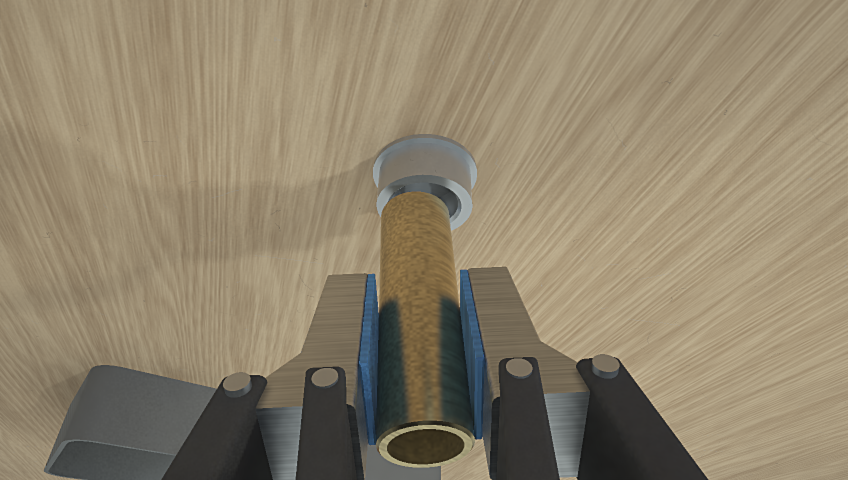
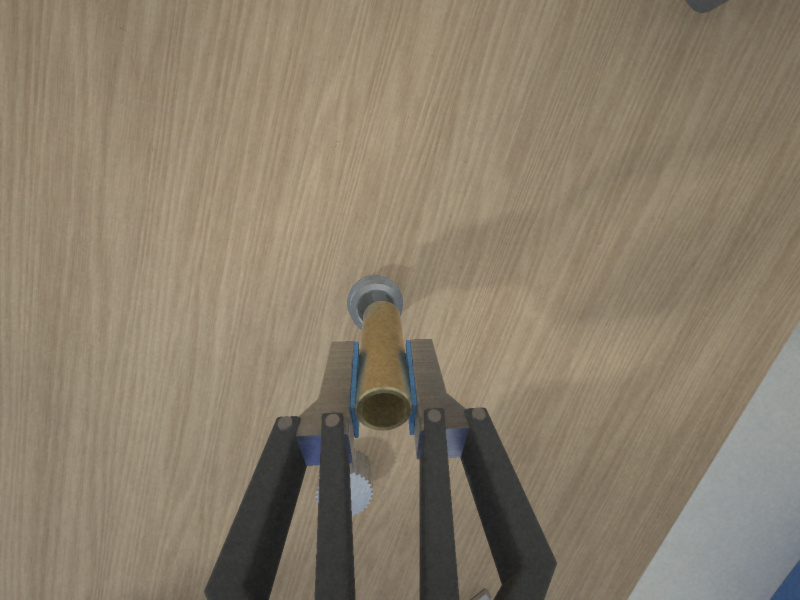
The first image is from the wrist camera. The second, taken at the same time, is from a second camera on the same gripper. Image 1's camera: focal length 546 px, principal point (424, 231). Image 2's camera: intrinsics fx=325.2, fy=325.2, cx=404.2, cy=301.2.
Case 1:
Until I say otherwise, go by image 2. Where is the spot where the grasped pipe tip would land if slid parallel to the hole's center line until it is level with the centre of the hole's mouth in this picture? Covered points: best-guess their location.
(381, 314)
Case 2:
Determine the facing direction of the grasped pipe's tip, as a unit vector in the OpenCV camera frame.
[-0.07, -0.42, 0.90]
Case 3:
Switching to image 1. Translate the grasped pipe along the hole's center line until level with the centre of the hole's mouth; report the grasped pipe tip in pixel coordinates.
(415, 201)
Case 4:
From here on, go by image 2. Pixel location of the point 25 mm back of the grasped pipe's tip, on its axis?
(382, 342)
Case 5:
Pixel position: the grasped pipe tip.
(381, 317)
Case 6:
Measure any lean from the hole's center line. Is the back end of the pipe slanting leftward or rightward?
It slants leftward.
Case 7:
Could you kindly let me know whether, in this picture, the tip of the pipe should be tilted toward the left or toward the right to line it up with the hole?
The tip should be tilted toward the left.
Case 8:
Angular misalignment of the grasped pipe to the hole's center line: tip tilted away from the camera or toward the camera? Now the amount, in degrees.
Toward, 9°
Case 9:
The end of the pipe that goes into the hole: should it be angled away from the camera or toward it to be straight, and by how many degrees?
Away from the camera, 9°
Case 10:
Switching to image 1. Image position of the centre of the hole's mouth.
(424, 207)
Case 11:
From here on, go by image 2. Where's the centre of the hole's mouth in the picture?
(376, 309)
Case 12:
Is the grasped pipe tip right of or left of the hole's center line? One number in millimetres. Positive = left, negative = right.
-2.1
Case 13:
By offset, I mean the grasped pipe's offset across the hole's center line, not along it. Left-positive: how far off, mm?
-2.1 mm
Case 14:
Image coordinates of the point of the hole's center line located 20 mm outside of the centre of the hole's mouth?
(378, 320)
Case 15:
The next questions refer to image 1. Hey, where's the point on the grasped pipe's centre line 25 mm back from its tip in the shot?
(418, 282)
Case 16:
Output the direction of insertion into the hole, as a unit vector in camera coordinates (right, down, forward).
[0.01, -0.80, 0.60]
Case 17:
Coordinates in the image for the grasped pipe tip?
(415, 217)
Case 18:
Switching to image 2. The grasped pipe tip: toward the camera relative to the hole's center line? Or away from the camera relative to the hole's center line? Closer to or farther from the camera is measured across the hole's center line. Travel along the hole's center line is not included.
Away
